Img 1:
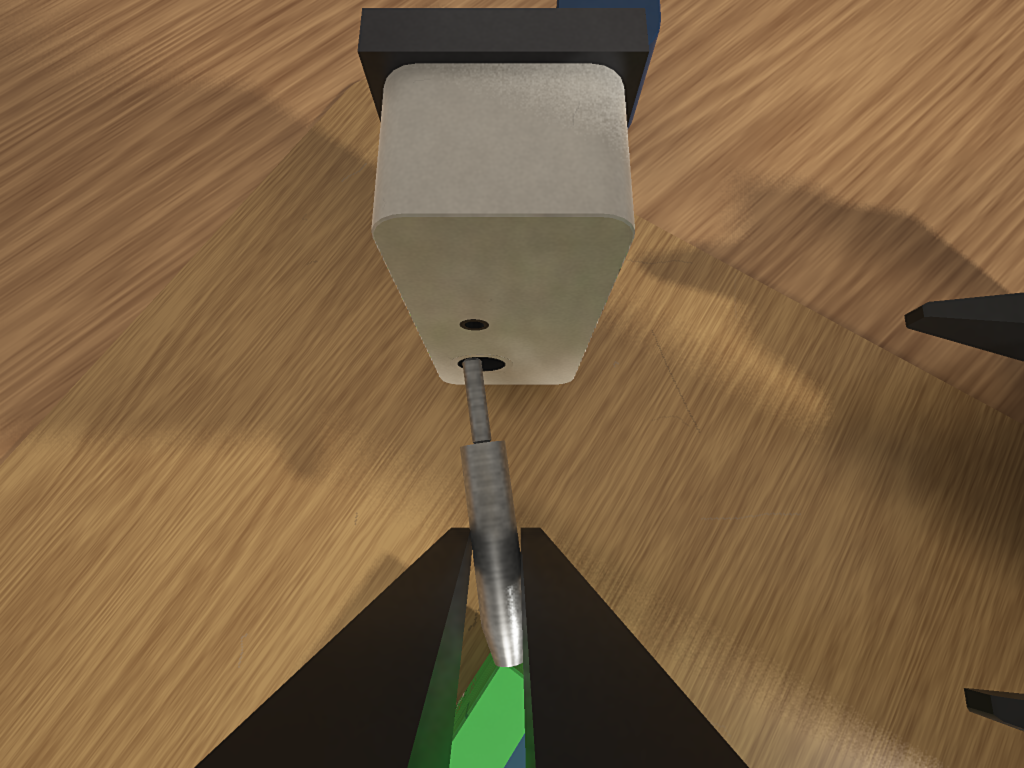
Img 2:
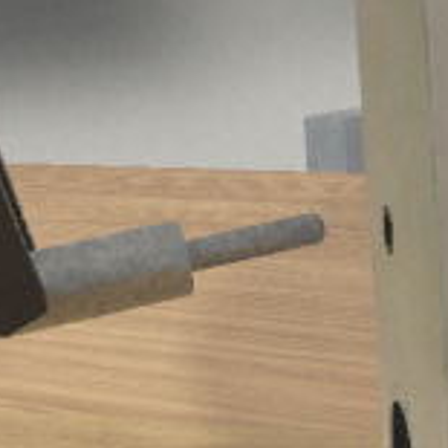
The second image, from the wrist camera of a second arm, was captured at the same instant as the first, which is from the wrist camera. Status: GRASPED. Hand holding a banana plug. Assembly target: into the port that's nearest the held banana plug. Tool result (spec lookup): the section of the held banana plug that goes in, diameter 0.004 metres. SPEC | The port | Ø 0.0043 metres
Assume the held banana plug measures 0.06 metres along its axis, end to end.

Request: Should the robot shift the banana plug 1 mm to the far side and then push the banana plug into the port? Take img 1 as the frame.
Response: Not yet. Tilt the banana plug's tail end 8° left and 6° to the near side, pivoting on its leading end. Then make that move, and push it straight in.

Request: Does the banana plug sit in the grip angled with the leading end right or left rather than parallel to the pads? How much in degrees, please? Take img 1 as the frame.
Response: left, 8°
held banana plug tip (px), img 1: [471, 359]
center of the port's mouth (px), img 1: [474, 324]
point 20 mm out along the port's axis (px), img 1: [472, 414]
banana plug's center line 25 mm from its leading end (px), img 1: [486, 478]
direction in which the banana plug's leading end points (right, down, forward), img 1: [-0.14, -0.98, 0.17]
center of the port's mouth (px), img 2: [388, 230]
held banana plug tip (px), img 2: [321, 226]
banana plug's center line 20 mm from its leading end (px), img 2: [166, 261]
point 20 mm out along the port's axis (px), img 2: [229, 244]
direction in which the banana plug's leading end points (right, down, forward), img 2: [0.95, -0.20, 0.24]
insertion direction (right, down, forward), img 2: [0.99, -0.08, 0.12]
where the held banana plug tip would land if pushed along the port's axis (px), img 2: [386, 220]
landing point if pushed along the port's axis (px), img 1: [472, 322]

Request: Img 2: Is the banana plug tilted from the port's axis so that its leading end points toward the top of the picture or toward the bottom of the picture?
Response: up

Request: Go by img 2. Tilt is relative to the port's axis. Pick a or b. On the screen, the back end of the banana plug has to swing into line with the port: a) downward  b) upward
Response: b
